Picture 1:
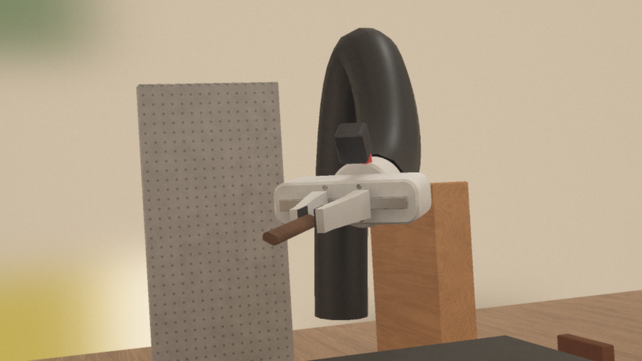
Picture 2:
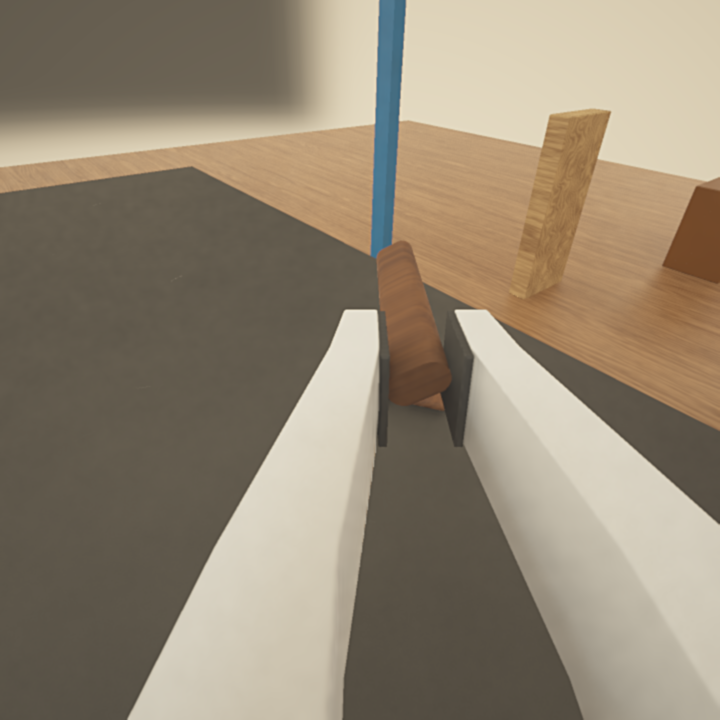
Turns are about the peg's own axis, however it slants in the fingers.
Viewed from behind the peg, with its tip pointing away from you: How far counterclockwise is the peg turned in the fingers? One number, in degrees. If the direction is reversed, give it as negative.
27.8
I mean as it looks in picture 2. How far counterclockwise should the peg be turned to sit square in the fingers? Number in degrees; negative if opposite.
-27.8
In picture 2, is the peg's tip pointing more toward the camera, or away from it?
Away
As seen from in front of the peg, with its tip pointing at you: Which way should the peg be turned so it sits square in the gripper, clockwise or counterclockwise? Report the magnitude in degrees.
27.8° counterclockwise
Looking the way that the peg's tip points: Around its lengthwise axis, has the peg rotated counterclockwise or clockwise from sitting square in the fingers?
Counterclockwise
